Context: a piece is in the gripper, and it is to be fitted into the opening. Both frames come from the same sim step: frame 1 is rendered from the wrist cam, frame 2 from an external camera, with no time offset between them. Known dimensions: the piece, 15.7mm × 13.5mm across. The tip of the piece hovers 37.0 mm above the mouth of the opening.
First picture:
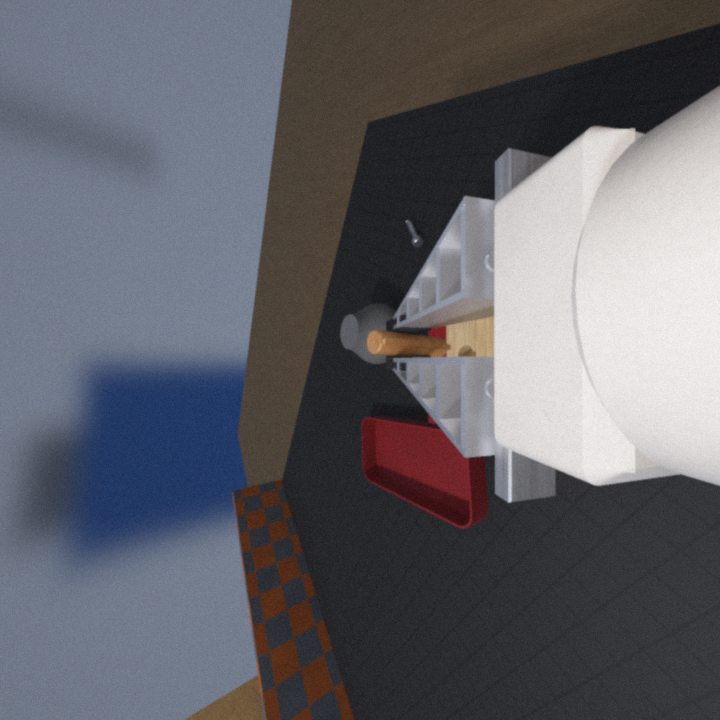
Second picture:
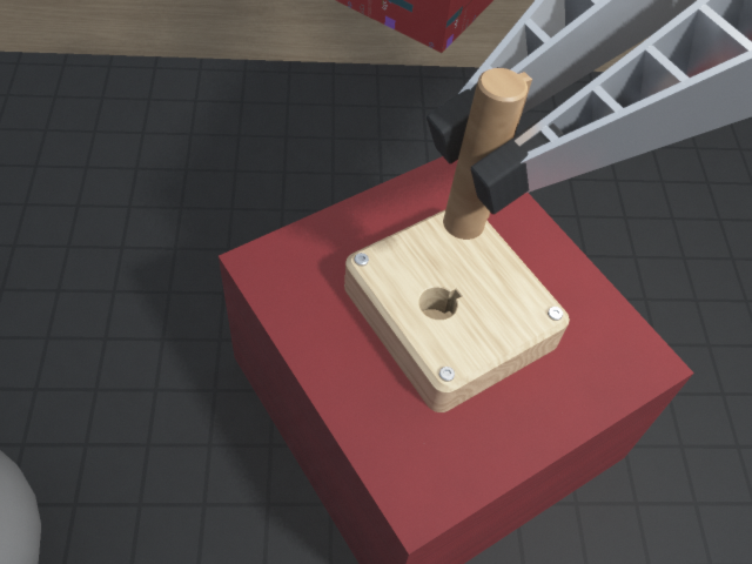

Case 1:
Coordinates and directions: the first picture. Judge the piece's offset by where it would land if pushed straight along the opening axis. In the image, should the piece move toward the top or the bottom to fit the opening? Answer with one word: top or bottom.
bottom
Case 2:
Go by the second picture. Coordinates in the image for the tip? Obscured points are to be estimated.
(463, 225)
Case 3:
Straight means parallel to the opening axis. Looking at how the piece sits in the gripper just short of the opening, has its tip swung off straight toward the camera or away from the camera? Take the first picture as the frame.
Its tip has swung 3° away from the camera.
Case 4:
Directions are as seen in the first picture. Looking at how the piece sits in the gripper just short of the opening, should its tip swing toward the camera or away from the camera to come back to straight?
Its tip should swing 3° toward the camera.
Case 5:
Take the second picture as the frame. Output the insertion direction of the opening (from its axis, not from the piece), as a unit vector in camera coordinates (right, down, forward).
[-0.06, 0.56, 0.83]
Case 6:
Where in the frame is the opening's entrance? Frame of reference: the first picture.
(465, 354)
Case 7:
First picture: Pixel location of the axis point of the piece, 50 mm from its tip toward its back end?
(385, 342)
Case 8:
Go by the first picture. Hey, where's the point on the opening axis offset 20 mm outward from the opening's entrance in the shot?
(448, 353)
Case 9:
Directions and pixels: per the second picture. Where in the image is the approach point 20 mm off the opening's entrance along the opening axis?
(445, 270)
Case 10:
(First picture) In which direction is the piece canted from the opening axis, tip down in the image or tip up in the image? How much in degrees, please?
down, 1 deg
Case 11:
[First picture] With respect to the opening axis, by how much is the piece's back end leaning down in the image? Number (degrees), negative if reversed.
-1
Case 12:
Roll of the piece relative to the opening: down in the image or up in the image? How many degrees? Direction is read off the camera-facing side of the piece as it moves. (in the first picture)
down, 1 deg
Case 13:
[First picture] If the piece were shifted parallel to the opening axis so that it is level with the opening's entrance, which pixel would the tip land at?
(472, 349)
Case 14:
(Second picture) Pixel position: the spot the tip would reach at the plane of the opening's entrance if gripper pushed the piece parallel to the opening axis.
(447, 288)
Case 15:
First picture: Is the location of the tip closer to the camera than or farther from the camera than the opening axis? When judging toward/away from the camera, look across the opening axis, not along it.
closer
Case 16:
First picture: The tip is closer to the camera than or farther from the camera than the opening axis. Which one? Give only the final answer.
closer
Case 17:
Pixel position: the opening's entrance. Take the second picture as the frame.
(438, 302)
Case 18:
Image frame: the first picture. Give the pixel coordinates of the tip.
(439, 347)
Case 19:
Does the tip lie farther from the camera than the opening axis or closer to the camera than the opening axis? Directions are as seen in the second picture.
farther
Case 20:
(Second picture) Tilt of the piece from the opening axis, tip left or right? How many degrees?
left, 1 deg
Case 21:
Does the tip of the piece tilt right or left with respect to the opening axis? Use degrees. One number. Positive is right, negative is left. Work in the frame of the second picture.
-1
